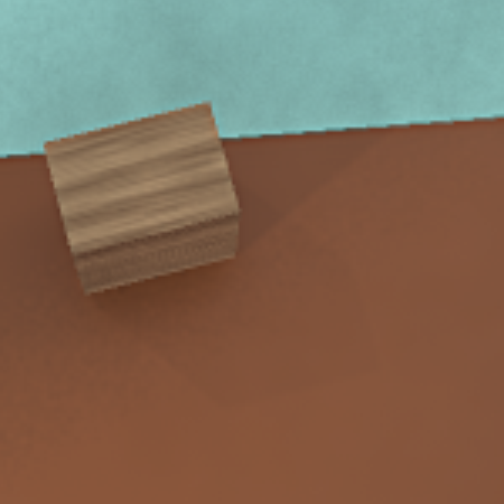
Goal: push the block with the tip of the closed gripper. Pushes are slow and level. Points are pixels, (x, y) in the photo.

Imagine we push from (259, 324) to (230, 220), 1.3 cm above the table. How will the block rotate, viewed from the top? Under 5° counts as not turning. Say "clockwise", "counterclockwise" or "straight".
counterclockwise
